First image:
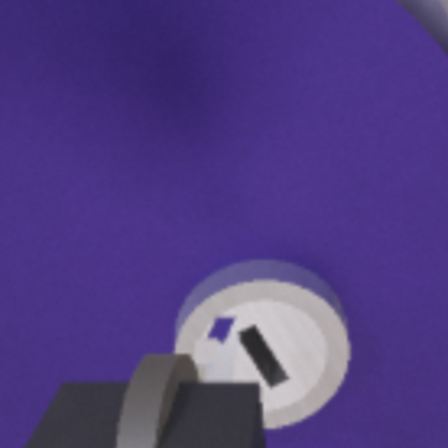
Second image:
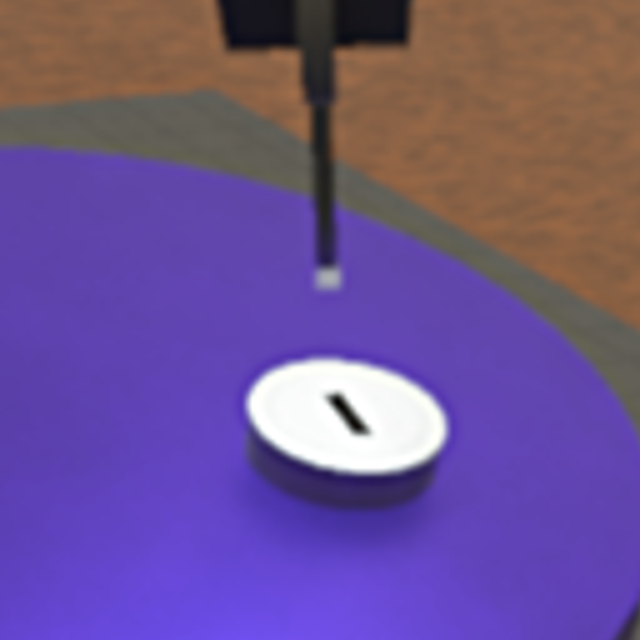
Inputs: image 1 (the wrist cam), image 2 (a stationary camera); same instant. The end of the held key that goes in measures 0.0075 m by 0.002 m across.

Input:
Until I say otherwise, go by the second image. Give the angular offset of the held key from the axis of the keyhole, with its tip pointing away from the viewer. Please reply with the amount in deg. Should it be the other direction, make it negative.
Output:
-5
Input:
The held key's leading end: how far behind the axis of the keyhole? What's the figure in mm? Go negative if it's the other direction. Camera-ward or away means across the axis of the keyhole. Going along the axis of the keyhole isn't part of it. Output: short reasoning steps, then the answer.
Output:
The second image: tip at (328,283), keyhole at (347,414)
The first image: tip at (227,327), keyhole at (262,356)
Let g be the gap along the axis, d the offset away from the second image's camera, and s the offset to the right in the second image
s ≈ -3.8 mm
In the second image it looks 11.8 mm out along the axis: 0.85 g + 0.53 d = 11.8
In the first image it looks -3.1 mm out along the axis: 0.52 g - 0.85 d + 0.05 s = -3.1
Solving: g = 8.5 mm, d = 8.6 mm
=> +8.6
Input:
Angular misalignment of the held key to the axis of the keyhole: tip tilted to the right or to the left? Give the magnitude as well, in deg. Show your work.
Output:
Tip at (328,283)
20 mm back along its center line: (319,82)
If it were straight, that would be at (360,93)
The difference has a component of 42.5 px to the left
At about 11.08 px/mm, that's 42.5 / 11.08 = 3.8 mm
Its back end leans asin(3.8 / 20) = 11° that way, so its tip points to the right
=> 11° right
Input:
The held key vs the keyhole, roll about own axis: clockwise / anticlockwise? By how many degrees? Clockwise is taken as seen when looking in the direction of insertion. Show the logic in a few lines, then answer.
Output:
Across its tip, its midline runs from (318,283) to (339,283)
Matched to the keyhole, that would run from (319,285) to (338,281)
So it's rolled about 25° clockwise
=> 25° clockwise
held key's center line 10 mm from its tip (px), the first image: (207,373)
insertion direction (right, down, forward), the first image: [-0.18, -0.39, 0.90]
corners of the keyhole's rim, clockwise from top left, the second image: (318,393), (342,390), (377,436), (353,439)
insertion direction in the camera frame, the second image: [-0.18, 0.83, 0.53]
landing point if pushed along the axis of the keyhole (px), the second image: (315,360)
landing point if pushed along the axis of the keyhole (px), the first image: (226,285)
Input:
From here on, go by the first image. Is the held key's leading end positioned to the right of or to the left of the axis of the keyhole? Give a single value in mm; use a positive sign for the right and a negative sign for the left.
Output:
-3.4
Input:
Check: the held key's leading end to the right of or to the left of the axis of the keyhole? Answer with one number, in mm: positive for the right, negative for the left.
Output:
-3.4
